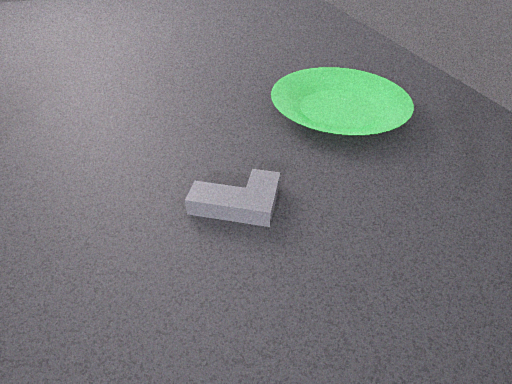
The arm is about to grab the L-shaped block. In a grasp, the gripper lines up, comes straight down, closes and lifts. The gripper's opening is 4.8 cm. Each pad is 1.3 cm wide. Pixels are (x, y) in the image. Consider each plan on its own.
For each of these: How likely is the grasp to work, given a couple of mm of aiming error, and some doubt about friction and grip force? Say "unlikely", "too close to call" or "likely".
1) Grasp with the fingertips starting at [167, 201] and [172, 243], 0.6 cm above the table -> unlikely
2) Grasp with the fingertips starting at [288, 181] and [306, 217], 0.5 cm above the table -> unlikely
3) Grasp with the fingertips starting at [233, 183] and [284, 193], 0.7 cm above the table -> likely
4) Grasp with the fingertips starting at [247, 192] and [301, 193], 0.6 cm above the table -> unlikely
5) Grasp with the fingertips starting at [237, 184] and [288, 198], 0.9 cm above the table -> likely
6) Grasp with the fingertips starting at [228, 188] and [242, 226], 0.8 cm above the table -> likely
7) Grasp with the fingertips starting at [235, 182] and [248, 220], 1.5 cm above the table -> too close to call
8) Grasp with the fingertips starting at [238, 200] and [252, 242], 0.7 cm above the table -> unlikely
